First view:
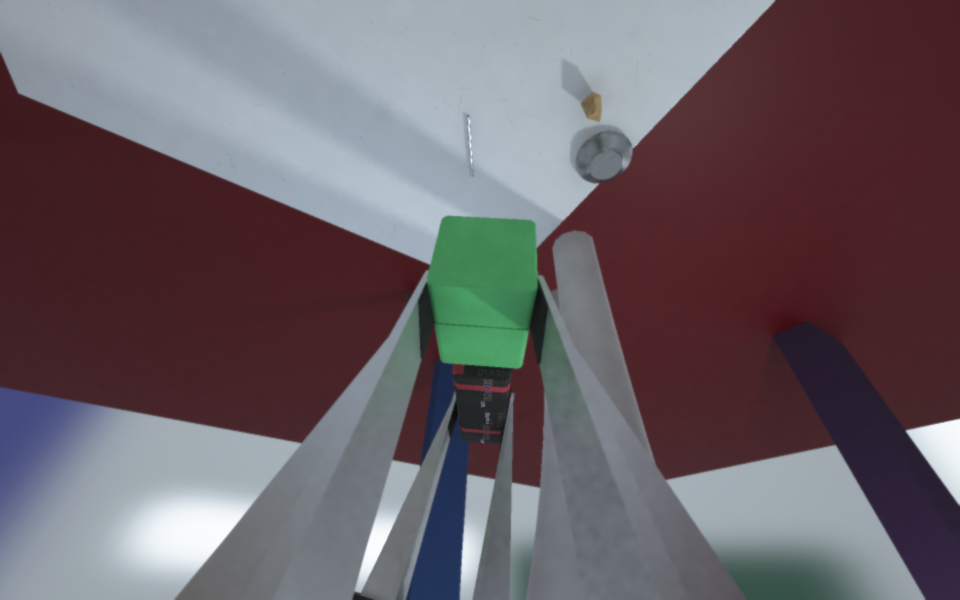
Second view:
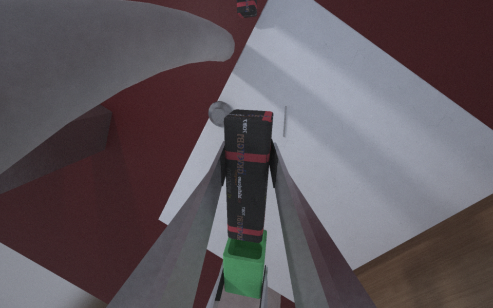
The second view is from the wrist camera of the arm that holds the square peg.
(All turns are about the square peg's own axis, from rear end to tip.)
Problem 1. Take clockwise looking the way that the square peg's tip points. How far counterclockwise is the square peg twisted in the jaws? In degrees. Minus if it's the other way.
-8

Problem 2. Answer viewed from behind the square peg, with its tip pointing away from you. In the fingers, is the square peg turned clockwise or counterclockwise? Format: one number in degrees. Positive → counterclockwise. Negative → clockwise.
-8

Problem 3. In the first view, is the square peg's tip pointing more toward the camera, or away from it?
Toward

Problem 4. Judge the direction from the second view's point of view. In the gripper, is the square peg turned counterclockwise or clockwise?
Clockwise
